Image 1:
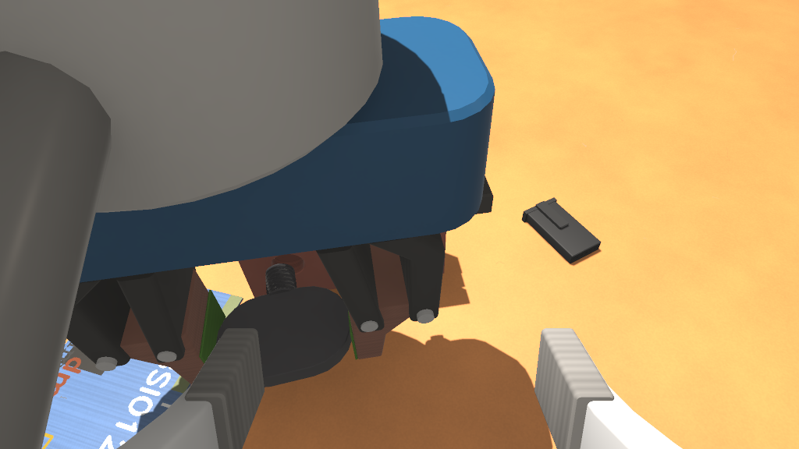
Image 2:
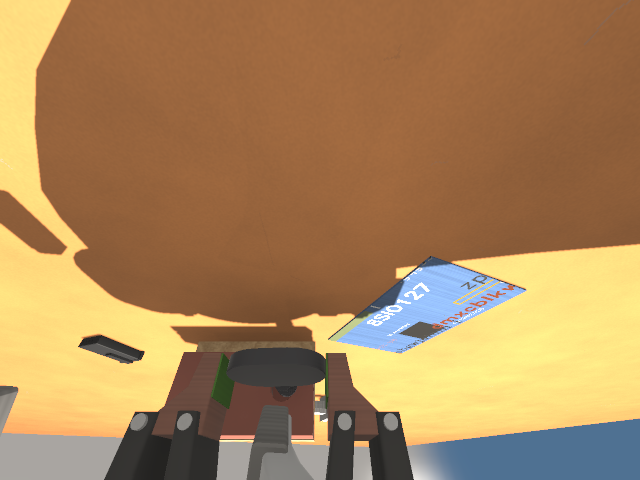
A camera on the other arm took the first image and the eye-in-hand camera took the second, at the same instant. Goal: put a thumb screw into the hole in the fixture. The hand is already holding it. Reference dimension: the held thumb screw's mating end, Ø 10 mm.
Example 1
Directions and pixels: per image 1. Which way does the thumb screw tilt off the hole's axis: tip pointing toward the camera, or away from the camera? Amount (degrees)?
toward, 1°
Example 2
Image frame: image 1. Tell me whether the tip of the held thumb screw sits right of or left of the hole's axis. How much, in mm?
left, 2.6 mm
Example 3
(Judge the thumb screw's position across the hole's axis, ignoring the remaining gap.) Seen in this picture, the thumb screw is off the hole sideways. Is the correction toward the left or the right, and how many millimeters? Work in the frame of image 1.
Toward the right, 2.6 mm
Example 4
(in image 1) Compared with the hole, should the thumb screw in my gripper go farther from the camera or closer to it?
It should go closer to the camera.
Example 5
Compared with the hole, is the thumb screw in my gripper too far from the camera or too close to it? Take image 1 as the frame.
It's too far from the camera.
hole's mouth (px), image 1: [288, 265]
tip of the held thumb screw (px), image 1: [280, 271]
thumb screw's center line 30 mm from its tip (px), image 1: [287, 350]
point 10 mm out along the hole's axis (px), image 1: [287, 289]
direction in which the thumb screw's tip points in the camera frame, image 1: [-0.24, -0.73, 0.65]
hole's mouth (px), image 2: [282, 387]
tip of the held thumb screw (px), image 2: [287, 385]
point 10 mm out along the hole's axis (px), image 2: [280, 382]
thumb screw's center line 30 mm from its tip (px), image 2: [274, 363]
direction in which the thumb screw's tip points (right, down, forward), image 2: [0.09, 0.71, 0.70]
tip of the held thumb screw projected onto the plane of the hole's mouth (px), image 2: [288, 386]
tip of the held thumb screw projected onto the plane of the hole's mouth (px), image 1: [280, 267]
